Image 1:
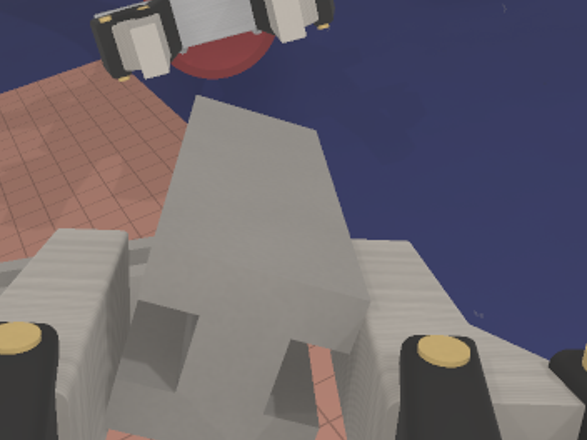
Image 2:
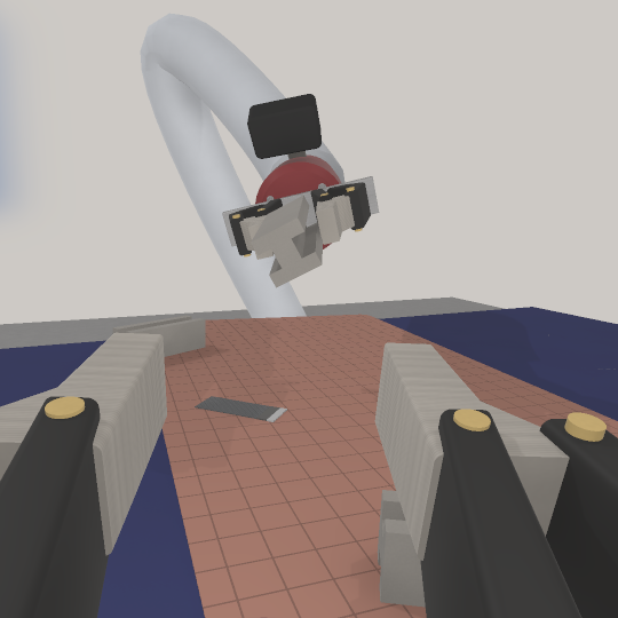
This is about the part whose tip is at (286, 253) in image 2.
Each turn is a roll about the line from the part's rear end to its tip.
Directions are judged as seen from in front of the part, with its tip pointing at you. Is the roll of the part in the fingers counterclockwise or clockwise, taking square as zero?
Counterclockwise
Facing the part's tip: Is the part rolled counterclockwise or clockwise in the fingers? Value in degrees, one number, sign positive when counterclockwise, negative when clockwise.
+14
